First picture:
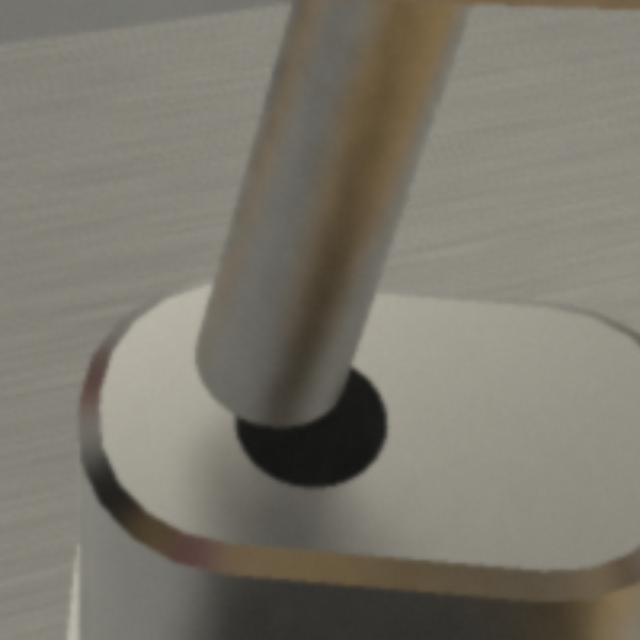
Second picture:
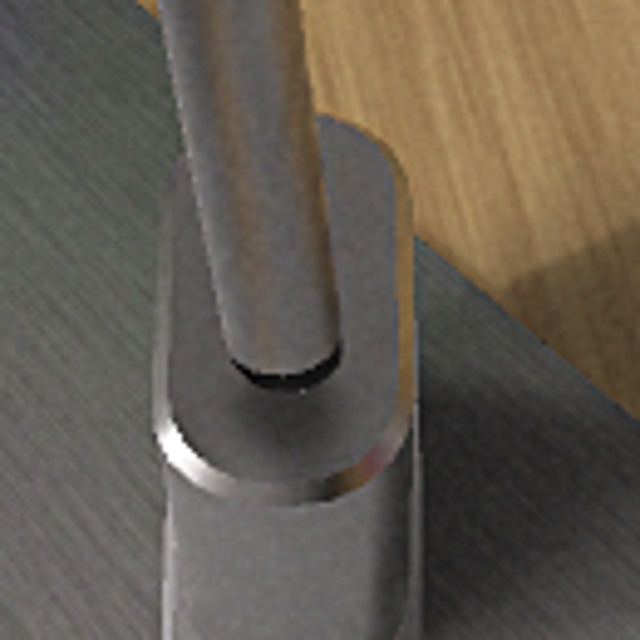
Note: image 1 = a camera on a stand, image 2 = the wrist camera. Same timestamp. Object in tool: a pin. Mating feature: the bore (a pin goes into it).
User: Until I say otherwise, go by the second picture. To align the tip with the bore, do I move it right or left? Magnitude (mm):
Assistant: 0.3 mm right

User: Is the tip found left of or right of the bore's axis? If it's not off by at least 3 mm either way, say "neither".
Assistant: neither

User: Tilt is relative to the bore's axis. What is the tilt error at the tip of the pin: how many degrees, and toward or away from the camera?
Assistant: 8° toward the camera

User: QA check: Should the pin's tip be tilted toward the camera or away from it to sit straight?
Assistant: The tip should be tilted 8° away from the camera.

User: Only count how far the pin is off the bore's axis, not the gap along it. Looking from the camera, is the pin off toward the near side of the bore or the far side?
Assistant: Near side

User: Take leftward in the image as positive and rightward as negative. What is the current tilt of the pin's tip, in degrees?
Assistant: -4°

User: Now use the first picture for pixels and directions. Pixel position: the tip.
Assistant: x=270, y=362

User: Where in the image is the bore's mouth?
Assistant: x=311, y=420

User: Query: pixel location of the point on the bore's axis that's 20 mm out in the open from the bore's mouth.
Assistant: x=326, y=259

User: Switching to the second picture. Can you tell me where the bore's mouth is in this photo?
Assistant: x=287, y=342

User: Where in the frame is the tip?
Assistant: x=283, y=328

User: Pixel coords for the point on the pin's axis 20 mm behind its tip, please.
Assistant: x=256, y=165

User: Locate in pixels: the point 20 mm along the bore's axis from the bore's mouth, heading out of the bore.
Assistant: x=278, y=212

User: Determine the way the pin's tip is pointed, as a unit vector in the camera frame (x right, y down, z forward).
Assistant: [0.10, 0.53, 0.84]

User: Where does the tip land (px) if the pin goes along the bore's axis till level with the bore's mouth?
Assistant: x=286, y=371

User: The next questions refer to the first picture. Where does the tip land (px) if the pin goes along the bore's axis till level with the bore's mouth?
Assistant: x=266, y=416

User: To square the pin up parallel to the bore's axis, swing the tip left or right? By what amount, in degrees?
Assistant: 8° right

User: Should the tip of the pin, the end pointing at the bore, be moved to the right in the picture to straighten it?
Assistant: Yes

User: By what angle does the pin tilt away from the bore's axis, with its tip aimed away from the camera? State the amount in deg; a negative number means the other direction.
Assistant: -4

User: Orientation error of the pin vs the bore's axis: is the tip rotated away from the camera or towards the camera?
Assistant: towards
